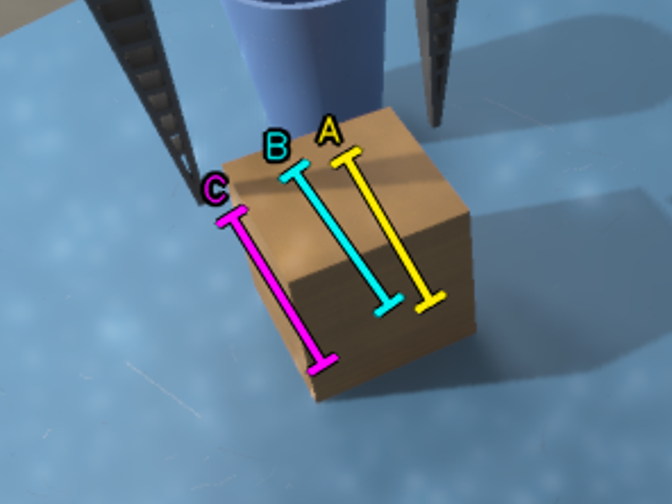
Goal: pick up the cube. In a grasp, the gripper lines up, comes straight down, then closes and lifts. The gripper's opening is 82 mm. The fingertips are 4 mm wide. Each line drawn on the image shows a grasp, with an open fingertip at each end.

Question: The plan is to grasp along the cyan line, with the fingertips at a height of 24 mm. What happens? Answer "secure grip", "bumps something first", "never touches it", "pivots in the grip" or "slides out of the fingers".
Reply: bumps something first
